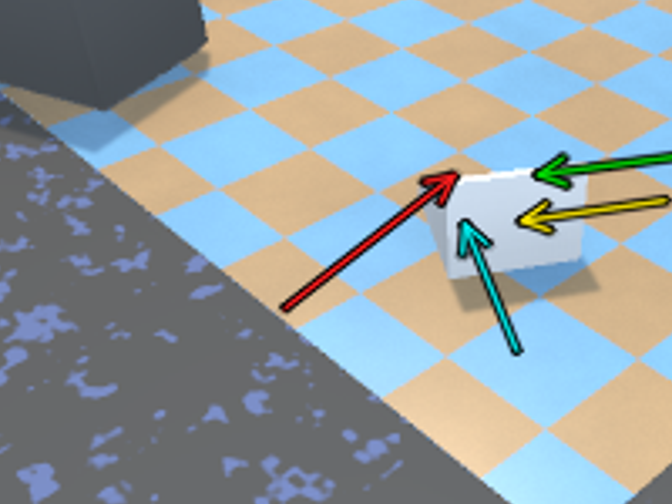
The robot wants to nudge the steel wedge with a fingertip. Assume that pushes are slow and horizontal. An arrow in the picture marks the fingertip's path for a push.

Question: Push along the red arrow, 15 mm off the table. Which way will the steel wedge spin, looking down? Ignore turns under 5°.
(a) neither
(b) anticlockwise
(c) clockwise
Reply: c
